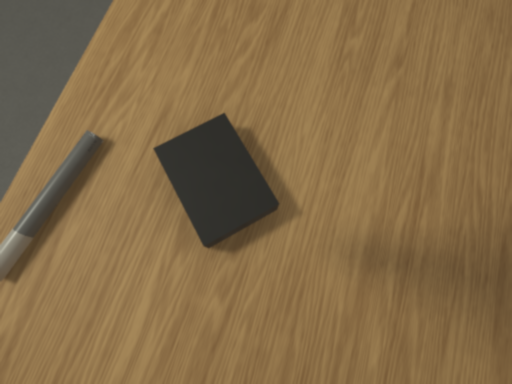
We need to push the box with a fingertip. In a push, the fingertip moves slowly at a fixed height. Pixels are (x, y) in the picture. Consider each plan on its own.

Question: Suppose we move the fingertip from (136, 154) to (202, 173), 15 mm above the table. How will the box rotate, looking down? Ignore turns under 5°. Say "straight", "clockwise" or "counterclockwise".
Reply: clockwise

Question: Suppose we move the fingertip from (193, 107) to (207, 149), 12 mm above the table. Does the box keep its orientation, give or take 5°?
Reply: Yes

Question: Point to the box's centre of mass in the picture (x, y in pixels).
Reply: (216, 179)

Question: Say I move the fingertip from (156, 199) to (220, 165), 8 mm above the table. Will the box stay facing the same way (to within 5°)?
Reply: No.

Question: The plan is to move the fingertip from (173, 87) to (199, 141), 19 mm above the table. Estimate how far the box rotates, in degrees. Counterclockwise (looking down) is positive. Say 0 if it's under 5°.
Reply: 0
